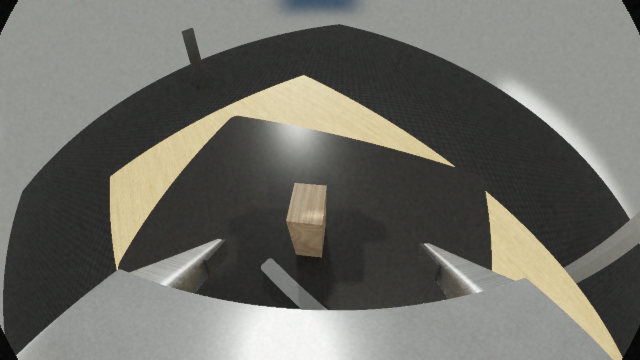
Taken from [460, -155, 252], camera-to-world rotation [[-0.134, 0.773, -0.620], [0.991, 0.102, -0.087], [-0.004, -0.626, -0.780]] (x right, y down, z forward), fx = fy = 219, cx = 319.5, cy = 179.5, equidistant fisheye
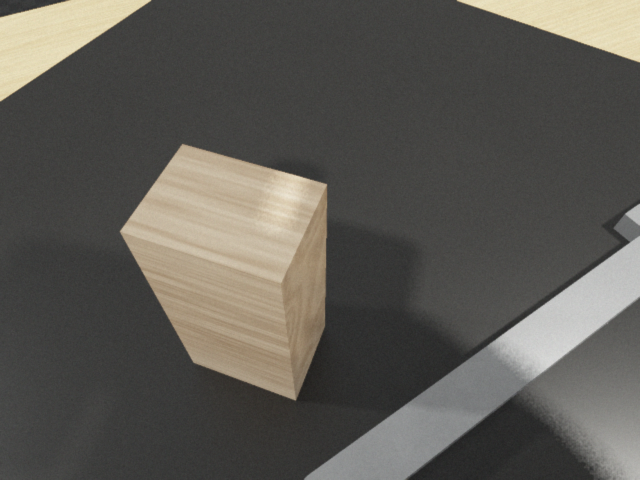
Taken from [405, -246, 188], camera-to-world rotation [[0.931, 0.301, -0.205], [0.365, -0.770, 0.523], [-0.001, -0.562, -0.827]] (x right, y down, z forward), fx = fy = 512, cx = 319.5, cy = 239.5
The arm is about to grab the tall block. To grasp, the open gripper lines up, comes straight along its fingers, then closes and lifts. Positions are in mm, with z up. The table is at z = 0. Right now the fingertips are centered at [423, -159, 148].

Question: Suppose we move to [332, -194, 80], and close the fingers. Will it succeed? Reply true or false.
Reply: true
